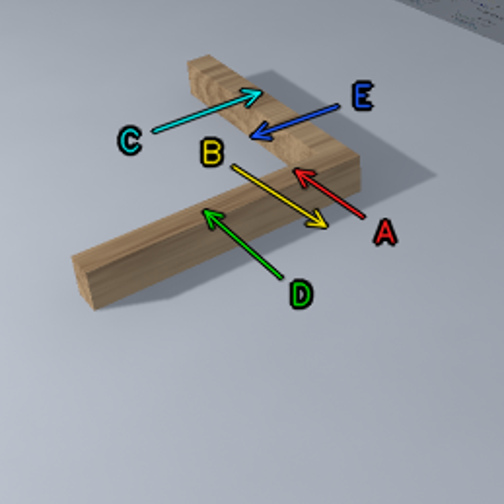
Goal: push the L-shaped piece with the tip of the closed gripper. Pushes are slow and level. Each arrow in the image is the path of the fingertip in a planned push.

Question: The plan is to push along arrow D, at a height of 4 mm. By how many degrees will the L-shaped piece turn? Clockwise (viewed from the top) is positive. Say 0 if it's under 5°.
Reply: 13
